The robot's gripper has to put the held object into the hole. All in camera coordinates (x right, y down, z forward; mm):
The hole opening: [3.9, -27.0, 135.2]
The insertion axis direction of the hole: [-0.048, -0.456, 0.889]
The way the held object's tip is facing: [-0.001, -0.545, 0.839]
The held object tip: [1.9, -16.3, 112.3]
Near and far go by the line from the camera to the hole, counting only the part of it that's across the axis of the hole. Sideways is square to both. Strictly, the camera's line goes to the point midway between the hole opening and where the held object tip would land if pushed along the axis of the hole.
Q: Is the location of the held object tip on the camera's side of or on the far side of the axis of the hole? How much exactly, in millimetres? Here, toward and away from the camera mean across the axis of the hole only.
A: Camera's side, 1.7 mm
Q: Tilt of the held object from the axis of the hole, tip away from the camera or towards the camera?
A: Towards
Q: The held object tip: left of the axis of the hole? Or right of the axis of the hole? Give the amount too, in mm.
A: Left, 3.0 mm
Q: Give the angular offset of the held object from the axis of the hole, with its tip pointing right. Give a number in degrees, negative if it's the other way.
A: 4
